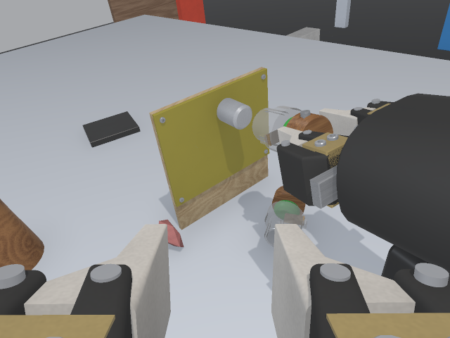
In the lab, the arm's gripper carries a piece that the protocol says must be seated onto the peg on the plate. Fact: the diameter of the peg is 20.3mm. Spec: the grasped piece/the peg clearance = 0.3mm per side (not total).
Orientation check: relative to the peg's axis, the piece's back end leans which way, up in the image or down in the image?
Up
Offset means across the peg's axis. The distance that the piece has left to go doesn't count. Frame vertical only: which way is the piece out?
Toward the top
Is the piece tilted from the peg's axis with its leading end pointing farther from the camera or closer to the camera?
Farther
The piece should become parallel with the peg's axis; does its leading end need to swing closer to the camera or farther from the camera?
Closer
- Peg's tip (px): [244, 118]
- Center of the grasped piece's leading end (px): [265, 124]
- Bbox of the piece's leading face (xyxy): [252, 108, 279, 141]
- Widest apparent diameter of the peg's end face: 21 px
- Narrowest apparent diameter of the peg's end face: 14 px
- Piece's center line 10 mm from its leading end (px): [273, 127]
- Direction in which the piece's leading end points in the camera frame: [-0.48, -0.28, 0.83]
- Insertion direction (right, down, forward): [-0.62, -0.41, 0.67]
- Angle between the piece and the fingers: 0°
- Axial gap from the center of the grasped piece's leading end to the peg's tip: 22.9 mm
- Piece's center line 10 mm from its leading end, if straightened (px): [275, 129]
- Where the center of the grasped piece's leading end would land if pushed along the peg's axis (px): [245, 115]
